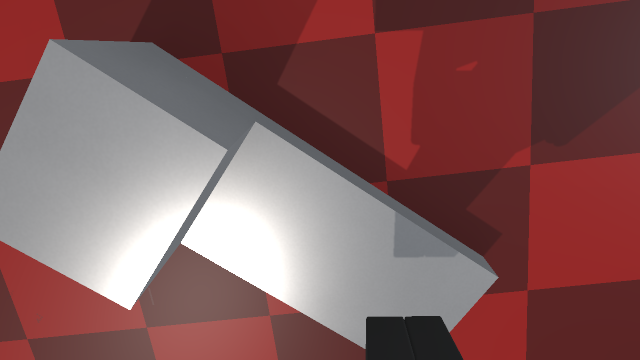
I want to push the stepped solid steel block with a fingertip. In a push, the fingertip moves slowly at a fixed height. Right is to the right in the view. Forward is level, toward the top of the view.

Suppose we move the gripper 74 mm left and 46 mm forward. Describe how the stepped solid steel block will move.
It slides along with almost no turn.

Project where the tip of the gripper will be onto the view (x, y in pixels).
(90, 170)

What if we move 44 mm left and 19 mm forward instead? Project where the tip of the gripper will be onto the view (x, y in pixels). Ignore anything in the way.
(228, 275)

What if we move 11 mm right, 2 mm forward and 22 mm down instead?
(428, 288)

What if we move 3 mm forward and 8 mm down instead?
(398, 312)
